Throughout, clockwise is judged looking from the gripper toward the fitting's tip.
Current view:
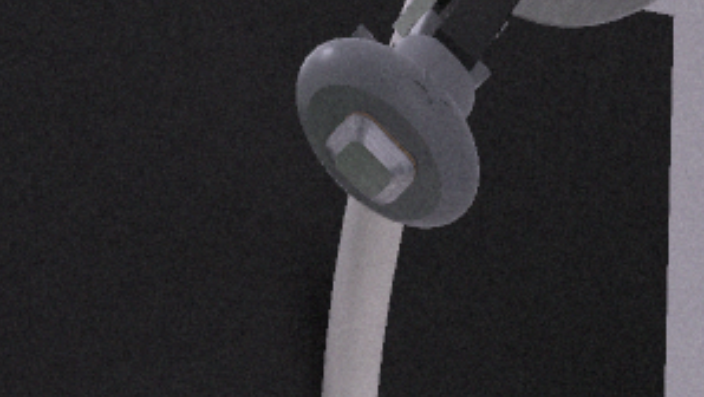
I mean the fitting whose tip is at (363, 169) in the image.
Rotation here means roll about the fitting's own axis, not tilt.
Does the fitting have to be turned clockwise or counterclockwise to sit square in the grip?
clockwise
